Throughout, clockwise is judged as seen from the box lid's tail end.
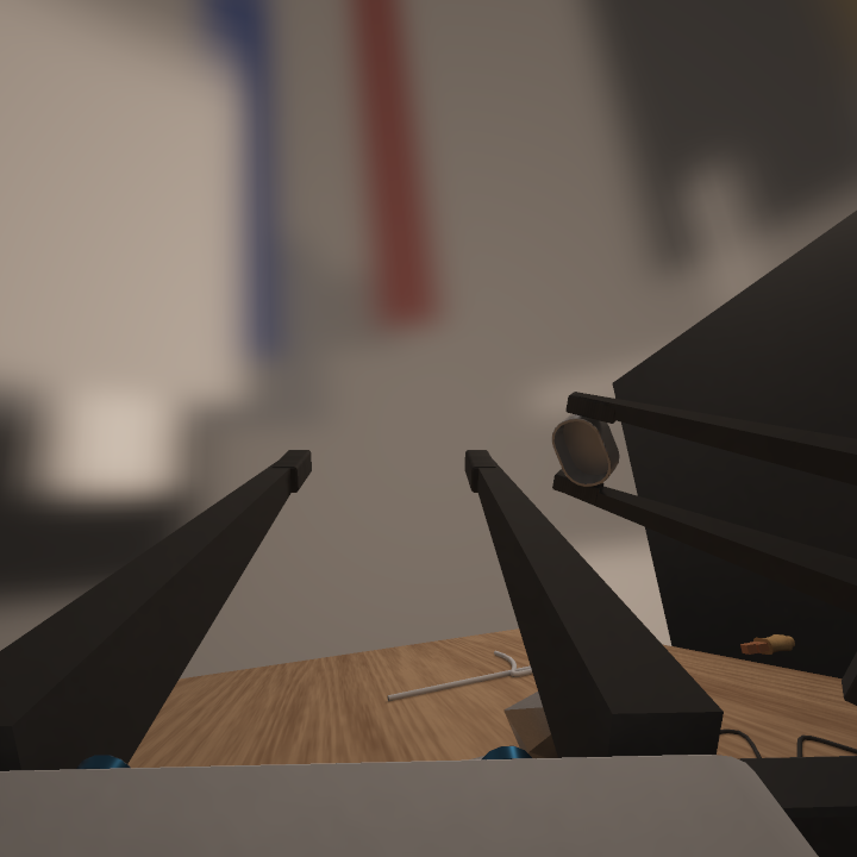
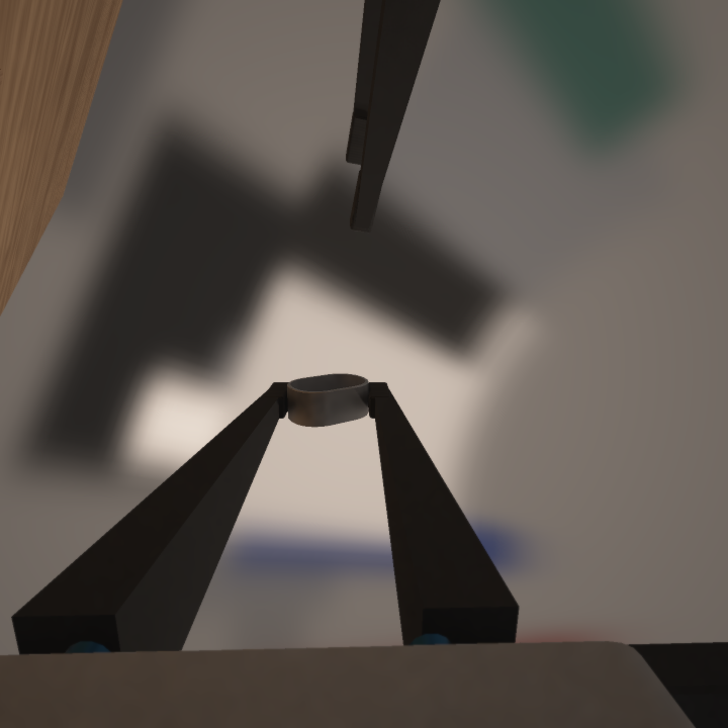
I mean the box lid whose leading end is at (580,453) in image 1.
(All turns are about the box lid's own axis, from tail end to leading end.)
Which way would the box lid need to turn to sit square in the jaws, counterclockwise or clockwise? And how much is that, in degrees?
32 degrees counterclockwise

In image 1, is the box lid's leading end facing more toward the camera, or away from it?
Toward
